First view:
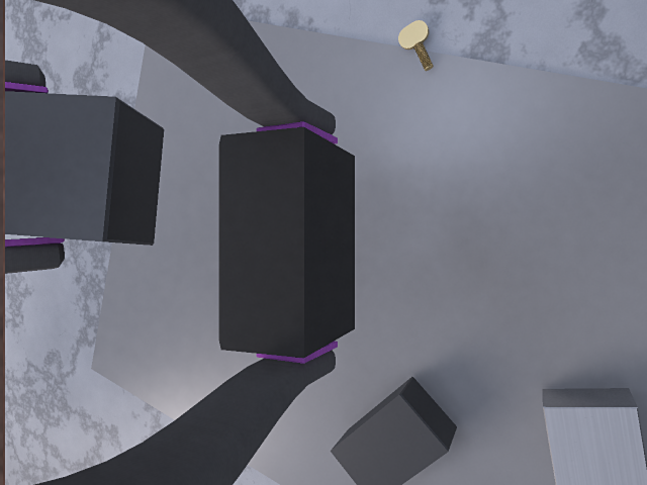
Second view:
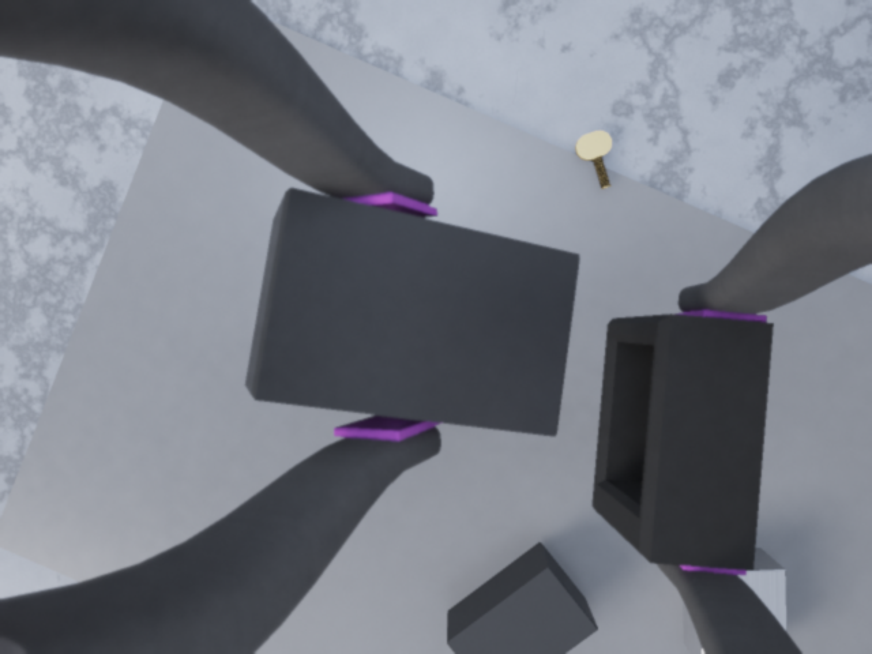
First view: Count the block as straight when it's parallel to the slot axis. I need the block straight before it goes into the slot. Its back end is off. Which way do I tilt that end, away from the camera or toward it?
Away from the camera.
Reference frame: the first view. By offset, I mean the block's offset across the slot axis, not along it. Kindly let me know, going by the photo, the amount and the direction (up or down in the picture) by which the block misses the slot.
Up, 19.7 mm
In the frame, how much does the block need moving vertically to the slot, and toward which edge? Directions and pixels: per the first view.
19.7 mm, toward the bottom edge
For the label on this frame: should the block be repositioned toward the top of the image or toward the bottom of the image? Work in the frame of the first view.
Bottom
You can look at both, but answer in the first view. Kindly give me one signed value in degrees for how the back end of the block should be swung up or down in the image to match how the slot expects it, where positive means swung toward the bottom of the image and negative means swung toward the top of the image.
+5.7°
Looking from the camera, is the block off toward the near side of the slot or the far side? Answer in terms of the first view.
Near side
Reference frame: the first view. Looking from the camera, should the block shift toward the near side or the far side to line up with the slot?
Far side
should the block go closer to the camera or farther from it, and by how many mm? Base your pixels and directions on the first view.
farther from the camera, 17.7 mm
